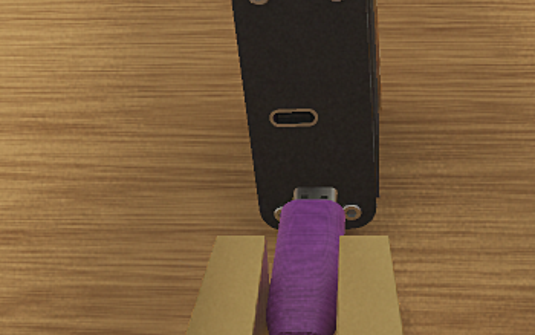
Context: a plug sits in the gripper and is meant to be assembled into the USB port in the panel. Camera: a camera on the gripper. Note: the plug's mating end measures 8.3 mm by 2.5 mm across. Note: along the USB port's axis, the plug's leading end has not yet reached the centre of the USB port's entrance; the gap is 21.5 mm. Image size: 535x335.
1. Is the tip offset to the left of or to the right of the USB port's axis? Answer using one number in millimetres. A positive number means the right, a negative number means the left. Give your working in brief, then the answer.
Tip at [315, 191], USB port at [293, 117]
Gap along the axis ≈ 21.5 mm
Pushed straight in, it lands at [320, 129]
Its miss has a component of 28.3 px to the right
Scale that way ≈ 4.81 px/mm
Offset = 28.3 / 4.81 = 5.9 mm
Answer: +5.9

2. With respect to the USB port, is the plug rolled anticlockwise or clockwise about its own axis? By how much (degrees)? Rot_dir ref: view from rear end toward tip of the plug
3° clockwise

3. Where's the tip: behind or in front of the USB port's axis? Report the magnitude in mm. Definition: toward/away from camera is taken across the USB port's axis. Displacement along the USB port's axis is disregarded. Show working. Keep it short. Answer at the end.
Tip at [315, 191], USB port at [293, 117]
Gap along the axis ≈ 21.5 mm
Pushed straight in, it lands at [320, 129]
Its miss has a component of 9.0 px away from the viewer
Scale that way ≈ 4.03 px/mm
Offset = 9.0 / 4.03 = 2.2 mm
Answer: 2.2 mm behind

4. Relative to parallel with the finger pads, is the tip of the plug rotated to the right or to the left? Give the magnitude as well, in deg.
1° right
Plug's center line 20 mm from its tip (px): [308, 261]
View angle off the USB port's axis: 33°
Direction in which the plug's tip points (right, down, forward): [0.02, -0.54, 0.84]
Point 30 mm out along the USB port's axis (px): [282, 207]
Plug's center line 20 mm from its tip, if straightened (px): [309, 261]
